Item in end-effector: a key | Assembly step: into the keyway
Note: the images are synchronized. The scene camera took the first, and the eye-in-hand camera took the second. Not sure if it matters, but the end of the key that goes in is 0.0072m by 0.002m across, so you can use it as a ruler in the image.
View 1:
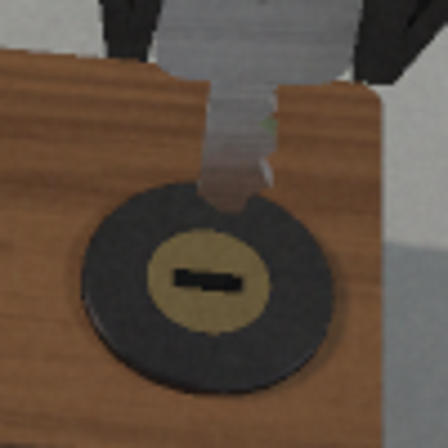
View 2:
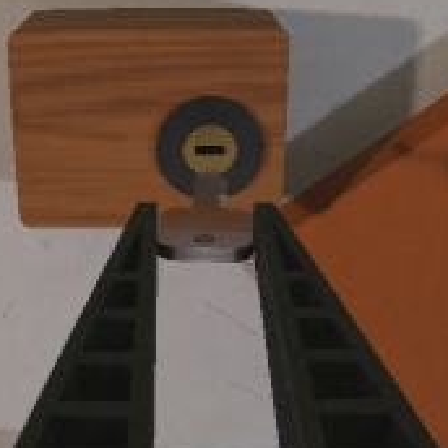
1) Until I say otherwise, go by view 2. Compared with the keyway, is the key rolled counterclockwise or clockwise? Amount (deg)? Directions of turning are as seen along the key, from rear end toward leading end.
0°
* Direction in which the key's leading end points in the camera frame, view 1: [0.11, 0.52, 0.85]
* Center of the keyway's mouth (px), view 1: (208,281)
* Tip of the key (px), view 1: (231,204)
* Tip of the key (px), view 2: (212,174)
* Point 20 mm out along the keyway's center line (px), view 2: (213,179)
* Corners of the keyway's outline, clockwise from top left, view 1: (173,268), (244,275), (243,294), (172,287)
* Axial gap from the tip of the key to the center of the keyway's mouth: 15.5 mm
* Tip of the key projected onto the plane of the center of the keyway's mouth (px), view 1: (207,285)
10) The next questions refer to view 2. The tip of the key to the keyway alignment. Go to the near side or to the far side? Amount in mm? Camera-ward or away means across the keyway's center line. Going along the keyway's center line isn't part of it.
0.6 mm to the near side
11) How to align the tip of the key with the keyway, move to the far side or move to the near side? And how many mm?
0.6 mm to the near side
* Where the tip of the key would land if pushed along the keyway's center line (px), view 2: (209,152)
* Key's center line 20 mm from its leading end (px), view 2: (208,209)
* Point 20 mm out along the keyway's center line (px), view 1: (239,175)
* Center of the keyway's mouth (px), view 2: (210,150)
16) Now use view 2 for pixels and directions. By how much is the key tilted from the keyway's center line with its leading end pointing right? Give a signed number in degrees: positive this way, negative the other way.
5
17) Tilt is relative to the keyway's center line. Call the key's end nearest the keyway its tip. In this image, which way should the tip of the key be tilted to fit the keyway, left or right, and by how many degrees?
Left, 5 degrees
